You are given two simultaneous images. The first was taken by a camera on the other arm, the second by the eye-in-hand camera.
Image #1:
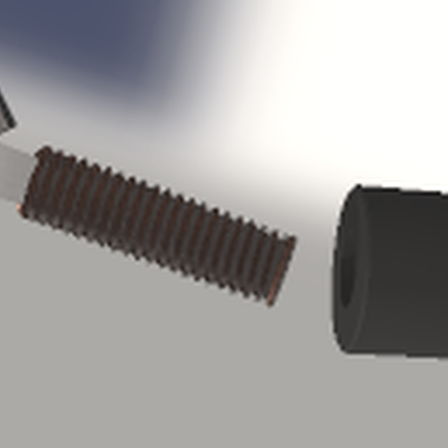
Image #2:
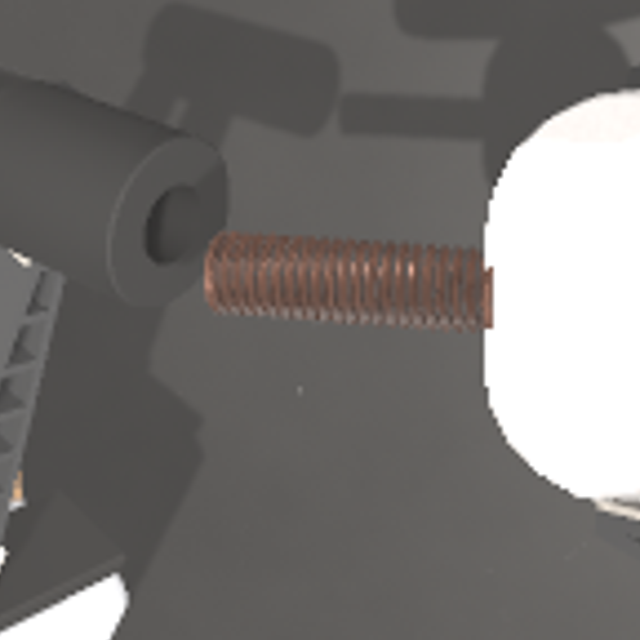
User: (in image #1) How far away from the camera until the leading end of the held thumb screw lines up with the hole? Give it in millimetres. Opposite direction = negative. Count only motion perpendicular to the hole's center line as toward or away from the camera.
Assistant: +3
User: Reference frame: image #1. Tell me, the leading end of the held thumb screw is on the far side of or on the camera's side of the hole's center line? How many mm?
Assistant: Camera's side, 3 mm
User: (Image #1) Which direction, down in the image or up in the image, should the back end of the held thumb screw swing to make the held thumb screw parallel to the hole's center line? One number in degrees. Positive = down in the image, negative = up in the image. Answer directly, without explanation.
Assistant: +15.9
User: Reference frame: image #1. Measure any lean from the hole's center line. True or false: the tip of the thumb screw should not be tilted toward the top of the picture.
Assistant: False
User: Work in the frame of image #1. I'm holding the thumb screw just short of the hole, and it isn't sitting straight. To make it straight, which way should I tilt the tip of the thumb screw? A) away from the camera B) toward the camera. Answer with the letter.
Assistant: A
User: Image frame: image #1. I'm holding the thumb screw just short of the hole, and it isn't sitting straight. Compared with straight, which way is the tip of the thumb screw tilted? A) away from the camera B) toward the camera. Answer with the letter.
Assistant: B
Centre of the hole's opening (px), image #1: [347, 268]
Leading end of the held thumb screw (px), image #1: [284, 272]
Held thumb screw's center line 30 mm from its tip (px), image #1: [60, 191]
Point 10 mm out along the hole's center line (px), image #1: [271, 263]
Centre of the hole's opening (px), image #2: [173, 224]
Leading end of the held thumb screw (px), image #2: [219, 272]
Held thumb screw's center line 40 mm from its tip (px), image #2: [556, 295]
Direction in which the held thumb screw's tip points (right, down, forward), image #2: [-0.95, -0.07, 0.29]
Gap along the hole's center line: 9 mm
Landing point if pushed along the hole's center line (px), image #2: [164, 248]
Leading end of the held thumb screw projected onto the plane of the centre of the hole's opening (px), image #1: [351, 277]
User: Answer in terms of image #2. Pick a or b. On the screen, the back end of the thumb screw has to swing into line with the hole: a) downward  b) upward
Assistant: a
